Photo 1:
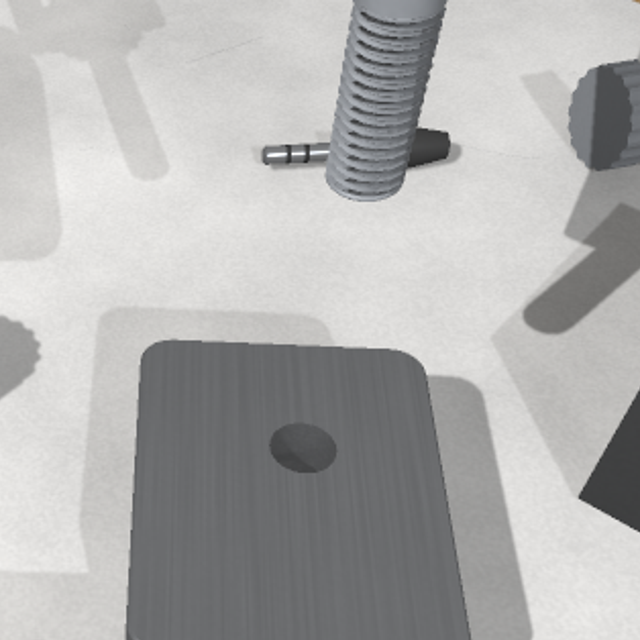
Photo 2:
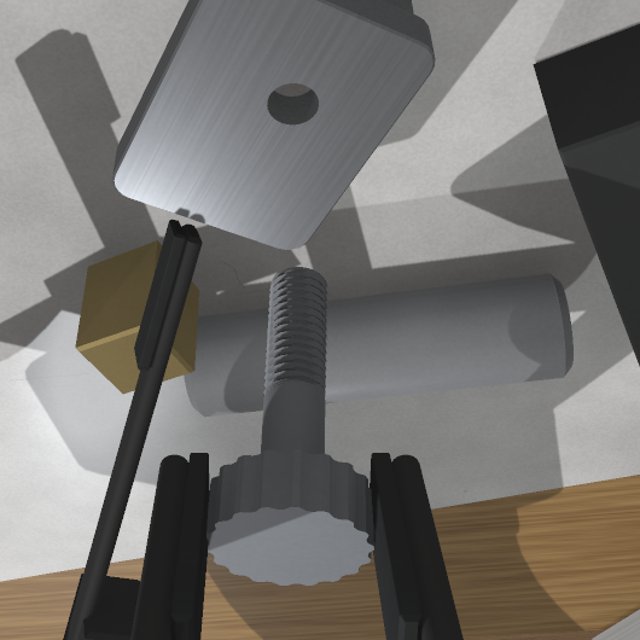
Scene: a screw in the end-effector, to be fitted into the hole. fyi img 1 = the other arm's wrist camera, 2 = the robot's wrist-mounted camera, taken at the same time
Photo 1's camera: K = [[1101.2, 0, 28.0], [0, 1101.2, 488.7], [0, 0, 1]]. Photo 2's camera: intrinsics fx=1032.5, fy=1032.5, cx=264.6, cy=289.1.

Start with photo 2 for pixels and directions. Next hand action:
Tilt the screw's tail end 3 deg to the right, pivoting on its leading end. Move the screw 0.7 mm further from the camera. Then push it straight in.

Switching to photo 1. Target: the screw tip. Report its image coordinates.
(363,178)

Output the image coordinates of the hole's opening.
(303,447)

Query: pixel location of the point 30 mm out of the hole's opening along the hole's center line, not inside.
(346,267)

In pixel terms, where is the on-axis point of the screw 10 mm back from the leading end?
(381,91)

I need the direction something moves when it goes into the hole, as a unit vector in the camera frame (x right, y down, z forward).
[0.04, 0.62, 0.78]

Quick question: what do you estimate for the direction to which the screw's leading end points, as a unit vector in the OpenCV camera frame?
[0.08, 0.59, 0.80]

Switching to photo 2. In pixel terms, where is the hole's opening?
(293,104)

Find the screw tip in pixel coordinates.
(298,284)

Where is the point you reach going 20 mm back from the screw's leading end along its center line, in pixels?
(294,403)

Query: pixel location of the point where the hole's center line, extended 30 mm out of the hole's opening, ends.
(296,232)

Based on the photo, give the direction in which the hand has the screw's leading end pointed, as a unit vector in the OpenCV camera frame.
[0.05, -0.75, 0.65]

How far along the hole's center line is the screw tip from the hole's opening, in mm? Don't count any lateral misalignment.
40.9 mm

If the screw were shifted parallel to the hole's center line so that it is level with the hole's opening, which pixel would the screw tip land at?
(293,101)

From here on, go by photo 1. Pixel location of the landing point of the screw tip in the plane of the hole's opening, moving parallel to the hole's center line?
(300,443)

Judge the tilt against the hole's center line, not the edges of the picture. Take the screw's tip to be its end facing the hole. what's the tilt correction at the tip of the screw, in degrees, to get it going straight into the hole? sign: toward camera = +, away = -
+3°
